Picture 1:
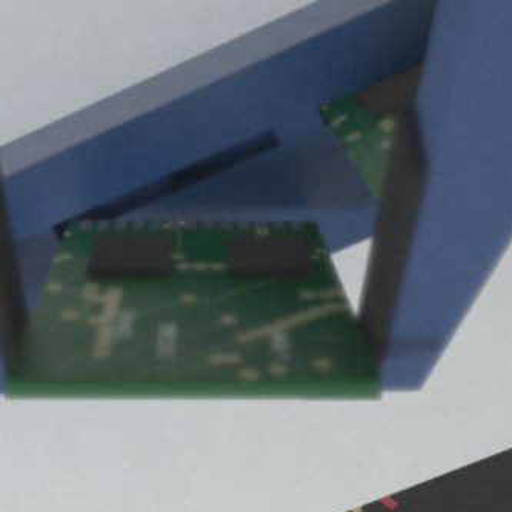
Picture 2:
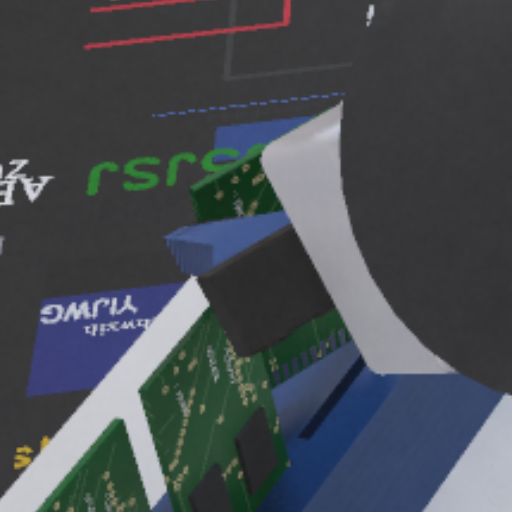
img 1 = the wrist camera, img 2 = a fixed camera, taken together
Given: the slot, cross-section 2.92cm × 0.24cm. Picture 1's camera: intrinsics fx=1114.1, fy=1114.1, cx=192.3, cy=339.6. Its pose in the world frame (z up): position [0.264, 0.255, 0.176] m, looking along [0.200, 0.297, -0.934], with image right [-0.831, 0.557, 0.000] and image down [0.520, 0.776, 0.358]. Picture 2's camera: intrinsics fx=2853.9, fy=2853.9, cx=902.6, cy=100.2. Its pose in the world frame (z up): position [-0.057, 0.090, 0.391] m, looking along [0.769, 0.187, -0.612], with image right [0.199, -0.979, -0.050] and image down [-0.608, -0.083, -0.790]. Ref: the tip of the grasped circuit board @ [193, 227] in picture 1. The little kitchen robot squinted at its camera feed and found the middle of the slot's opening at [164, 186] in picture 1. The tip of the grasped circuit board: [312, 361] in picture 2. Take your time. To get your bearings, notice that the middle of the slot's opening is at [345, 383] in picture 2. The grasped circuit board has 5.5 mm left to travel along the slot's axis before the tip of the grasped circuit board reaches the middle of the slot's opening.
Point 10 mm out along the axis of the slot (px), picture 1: [162, 207]
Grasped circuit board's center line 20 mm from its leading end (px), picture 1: [192, 277]
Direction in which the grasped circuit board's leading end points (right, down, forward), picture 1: [0.00, -0.35, 0.94]
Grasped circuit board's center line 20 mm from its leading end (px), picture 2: [293, 277]
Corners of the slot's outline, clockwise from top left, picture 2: [379, 329], [391, 332], [309, 440], [297, 437]
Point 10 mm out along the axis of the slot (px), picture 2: [335, 342]
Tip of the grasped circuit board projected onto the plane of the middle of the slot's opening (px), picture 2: [318, 384]
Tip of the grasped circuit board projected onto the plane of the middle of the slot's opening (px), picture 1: [193, 215]
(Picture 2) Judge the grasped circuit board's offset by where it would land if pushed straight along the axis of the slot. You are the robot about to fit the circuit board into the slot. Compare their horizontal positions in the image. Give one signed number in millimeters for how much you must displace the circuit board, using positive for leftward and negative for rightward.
-4.6 mm
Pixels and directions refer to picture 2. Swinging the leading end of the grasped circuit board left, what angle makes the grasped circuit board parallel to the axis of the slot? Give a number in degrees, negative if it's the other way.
0
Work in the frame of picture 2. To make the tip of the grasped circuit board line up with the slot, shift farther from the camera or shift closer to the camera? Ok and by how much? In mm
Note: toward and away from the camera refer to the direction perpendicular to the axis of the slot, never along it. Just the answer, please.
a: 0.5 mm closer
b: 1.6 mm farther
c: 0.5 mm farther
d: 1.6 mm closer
d
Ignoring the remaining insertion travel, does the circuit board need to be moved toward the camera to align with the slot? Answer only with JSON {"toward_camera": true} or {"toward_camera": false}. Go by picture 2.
{"toward_camera": true}
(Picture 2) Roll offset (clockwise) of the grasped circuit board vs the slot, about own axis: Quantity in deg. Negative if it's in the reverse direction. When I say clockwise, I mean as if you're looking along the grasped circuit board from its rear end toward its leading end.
24
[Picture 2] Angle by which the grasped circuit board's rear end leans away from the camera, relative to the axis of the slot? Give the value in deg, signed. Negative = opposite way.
-1
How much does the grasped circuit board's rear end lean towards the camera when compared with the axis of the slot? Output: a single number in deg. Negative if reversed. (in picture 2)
1
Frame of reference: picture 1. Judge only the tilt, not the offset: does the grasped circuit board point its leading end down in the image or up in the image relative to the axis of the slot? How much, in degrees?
1 degree down
